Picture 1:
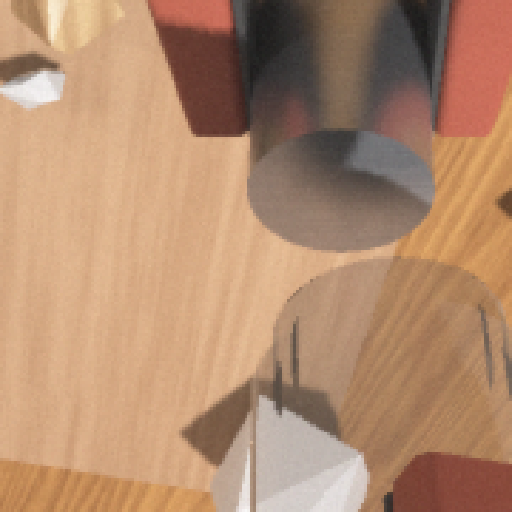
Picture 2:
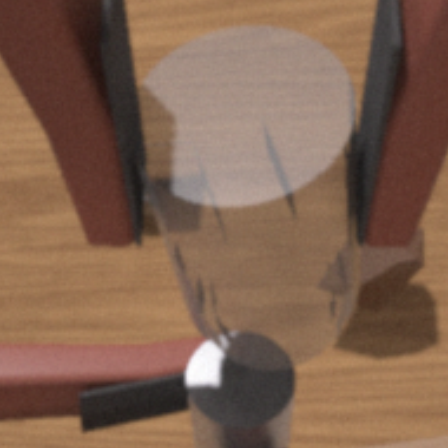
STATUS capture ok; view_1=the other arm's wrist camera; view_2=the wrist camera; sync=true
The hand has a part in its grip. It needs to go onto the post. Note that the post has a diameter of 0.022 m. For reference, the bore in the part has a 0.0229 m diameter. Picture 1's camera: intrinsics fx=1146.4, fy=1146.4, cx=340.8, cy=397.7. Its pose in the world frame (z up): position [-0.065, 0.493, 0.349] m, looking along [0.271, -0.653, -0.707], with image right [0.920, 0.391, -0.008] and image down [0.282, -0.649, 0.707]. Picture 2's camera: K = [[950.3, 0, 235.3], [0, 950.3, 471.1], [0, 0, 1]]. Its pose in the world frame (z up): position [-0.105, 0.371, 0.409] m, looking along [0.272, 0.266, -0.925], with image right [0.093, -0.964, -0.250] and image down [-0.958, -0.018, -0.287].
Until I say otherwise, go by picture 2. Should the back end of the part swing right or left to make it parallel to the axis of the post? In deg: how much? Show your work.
Leading end at [275, 306]
50 mm back along its center line: [241, 119]
If it were straight, that would be at [285, 117]
The difference has a component of 43.4 px left
At about 7.07 px/mm, that's 43.4 / 7.07 = 6.1 mm
Its back end leans asin(6.1 / 50) = 7° that way, so its leading end points right
=> 7° right
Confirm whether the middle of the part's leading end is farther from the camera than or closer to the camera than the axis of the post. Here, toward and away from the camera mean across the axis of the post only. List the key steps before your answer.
Picture 2: leading end at [275, 306], post at [241, 378]
Picture 1: leading end at [389, 336], post at [341, 195]
Let g be the gap along the axis, d the offset away from picture 2's camera, and s the offset to the right in picture 2
s ≈ 6.2 mm
In picture 2 it looks 13.5 mm out along the axis: 0.46 g + 0.89 d - 0.03 s = 13.5
In picture 1 it looks 16.3 mm out along the axis: 0.76 g + 0.21 d + 0.61 s = 16.3
Solving: g = 14.3 mm, d = 8.0 mm
=> Farther
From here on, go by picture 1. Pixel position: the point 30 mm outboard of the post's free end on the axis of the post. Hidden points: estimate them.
[341, 418]
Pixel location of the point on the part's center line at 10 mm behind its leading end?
[394, 404]
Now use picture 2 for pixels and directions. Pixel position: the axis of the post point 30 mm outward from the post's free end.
[240, 297]
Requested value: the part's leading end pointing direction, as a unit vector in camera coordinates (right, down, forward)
[0.13, 0.37, 0.92]
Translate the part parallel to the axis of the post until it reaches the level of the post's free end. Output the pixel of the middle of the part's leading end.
[273, 344]
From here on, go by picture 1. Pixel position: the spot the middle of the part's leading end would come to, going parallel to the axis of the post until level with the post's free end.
[387, 240]
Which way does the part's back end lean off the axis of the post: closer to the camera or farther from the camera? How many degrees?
7° closer
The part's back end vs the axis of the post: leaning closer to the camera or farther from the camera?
Closer
